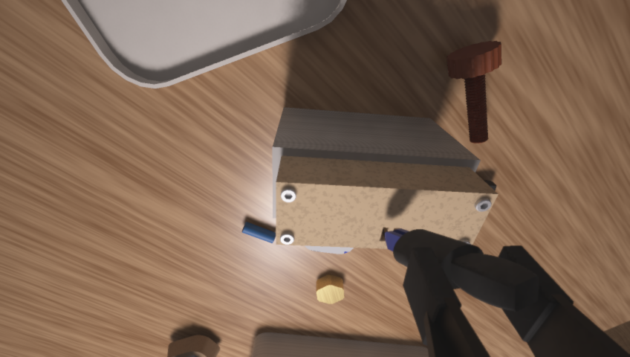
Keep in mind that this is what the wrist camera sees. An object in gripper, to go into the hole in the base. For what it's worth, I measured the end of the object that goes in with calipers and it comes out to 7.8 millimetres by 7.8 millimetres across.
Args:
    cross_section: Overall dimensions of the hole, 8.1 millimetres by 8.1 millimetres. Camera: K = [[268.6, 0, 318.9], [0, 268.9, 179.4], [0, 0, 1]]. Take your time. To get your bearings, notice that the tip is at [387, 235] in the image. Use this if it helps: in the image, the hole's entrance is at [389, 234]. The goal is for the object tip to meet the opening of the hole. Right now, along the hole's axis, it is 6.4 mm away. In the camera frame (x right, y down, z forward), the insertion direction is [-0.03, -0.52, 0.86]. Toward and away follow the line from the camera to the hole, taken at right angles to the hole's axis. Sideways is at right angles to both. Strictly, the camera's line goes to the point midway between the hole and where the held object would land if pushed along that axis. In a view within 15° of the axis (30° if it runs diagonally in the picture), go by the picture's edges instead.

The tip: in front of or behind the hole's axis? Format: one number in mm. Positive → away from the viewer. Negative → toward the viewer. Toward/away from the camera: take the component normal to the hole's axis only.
-6.1
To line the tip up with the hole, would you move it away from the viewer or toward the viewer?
Away
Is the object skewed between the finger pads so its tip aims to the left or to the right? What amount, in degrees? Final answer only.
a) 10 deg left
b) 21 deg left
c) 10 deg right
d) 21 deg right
b
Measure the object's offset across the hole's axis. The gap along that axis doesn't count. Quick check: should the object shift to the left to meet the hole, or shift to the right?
It should shift to the right.
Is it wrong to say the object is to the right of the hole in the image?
Yes
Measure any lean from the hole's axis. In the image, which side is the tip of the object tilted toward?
Left
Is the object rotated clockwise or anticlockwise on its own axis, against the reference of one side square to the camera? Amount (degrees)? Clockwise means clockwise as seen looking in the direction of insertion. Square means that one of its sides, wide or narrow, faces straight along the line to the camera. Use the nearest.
30 deg anticlockwise
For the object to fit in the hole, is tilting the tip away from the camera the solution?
No
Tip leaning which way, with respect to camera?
Away from the camera.
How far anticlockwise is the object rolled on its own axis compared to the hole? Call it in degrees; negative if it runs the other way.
5
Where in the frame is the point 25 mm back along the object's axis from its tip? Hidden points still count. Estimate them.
[430, 253]
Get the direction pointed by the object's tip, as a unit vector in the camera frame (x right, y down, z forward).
[-0.40, -0.07, 0.92]
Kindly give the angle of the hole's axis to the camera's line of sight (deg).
45
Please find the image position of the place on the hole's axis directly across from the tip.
[393, 244]
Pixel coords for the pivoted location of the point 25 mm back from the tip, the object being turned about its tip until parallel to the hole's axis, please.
[404, 282]
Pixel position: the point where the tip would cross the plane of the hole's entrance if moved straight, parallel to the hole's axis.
[384, 226]
